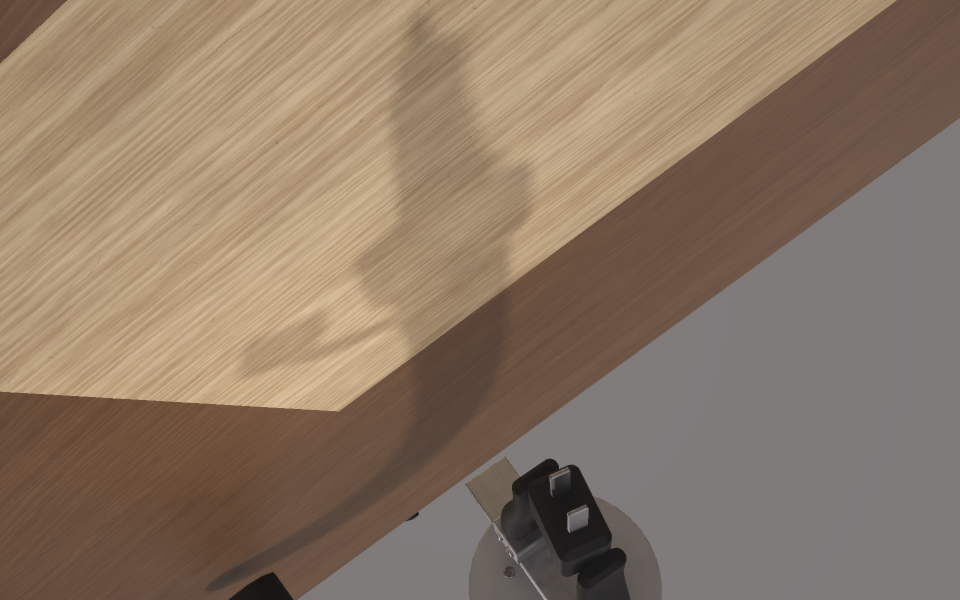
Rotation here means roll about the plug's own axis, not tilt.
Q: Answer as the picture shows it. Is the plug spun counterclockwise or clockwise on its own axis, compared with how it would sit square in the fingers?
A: clockwise
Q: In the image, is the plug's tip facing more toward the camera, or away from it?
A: toward
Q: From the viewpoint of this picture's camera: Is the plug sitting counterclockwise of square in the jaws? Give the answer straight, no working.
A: no
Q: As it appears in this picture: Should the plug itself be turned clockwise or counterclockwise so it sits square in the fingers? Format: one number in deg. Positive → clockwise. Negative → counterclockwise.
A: -11.2
